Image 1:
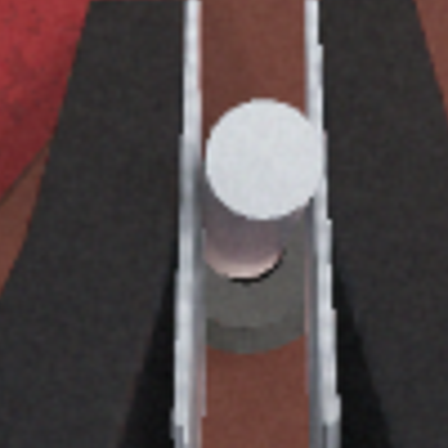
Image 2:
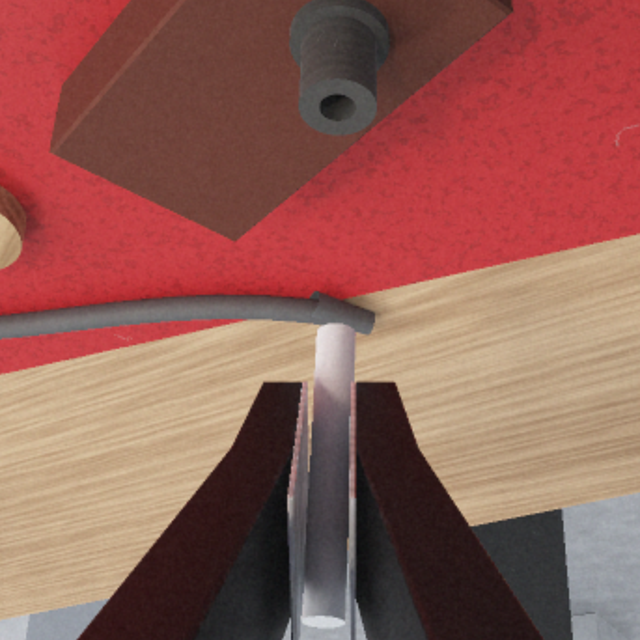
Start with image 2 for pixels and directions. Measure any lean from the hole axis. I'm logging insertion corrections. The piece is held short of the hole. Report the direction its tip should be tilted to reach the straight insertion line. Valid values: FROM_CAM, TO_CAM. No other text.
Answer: FROM_CAM

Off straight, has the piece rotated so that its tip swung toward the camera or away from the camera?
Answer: Toward the camera

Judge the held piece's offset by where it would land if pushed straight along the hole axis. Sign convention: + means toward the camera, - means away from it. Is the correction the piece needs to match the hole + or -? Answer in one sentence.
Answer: The correction is -.

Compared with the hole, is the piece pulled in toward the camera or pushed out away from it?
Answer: Pulled in

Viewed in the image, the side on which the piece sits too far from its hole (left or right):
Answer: Right

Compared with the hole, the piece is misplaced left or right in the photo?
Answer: Right

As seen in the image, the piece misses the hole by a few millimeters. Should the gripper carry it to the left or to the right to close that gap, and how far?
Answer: To the left, 0.7 mm
